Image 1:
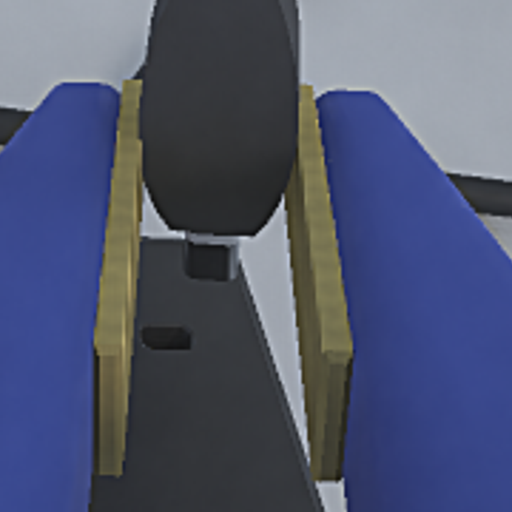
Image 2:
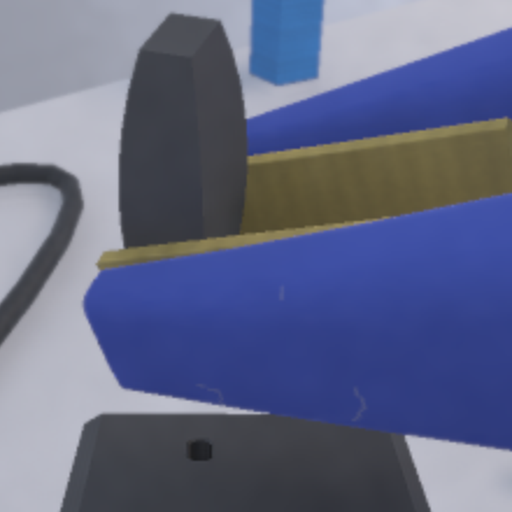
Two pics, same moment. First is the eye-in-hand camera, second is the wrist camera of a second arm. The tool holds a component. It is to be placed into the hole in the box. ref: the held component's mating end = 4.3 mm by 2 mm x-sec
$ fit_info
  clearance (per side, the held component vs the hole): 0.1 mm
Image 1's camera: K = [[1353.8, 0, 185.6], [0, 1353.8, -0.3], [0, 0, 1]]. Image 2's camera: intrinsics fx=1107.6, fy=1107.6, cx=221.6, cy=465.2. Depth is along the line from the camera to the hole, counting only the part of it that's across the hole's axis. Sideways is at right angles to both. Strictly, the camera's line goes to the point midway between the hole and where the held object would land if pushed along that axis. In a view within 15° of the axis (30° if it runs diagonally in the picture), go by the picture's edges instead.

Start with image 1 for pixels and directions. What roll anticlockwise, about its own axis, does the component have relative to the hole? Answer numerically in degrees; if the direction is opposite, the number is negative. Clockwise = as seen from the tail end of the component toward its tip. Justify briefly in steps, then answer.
Across its tip, its midline runs from [183, 268] to [237, 272]
Matched to the hole, that would run from [184, 275] to [236, 265]
So it's rolled about 19° clockwise
Final answer: -19
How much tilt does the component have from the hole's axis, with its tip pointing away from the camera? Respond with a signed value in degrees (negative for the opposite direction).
12
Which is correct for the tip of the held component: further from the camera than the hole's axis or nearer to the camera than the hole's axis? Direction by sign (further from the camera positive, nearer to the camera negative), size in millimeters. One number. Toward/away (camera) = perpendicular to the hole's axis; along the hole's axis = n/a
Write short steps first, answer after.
Image 1: tip at [210, 270], hole at [167, 336]
Image 2: tip at [191, 370], hole at [200, 449]
Let g be the gap along the axis, d the offset away from image 1's camera, and s the offset to the right in image 1
s ≈ 0.3 mm
In image 1 it looks 6.0 mm out along the axis: 0.67 g + 0.74 d = 6.0
In image 2 it looks -0.8 mm across the axis (right is positive): -0.77 d + 0.63 s = -0.8
Solving: g = 7.5 mm, d = 1.3 mm
Final answer: 1.3
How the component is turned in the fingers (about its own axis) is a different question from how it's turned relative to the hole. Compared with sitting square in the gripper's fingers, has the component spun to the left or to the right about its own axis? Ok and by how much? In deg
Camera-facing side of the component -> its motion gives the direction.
left, 4°
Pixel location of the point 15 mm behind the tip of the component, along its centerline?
[217, 142]
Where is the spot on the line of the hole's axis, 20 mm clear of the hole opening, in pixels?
[262, 172]
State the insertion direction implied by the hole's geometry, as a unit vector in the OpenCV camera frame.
[-0.35, 0.74, 0.57]
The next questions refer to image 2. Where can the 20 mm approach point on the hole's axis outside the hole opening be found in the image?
[200, 239]
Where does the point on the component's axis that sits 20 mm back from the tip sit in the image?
[185, 178]
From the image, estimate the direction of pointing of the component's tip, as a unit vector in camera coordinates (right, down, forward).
[0.00, 0.69, 0.72]
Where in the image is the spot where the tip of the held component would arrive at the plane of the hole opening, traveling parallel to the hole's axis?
[191, 444]
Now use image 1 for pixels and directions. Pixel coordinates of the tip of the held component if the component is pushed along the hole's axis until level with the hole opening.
[177, 328]
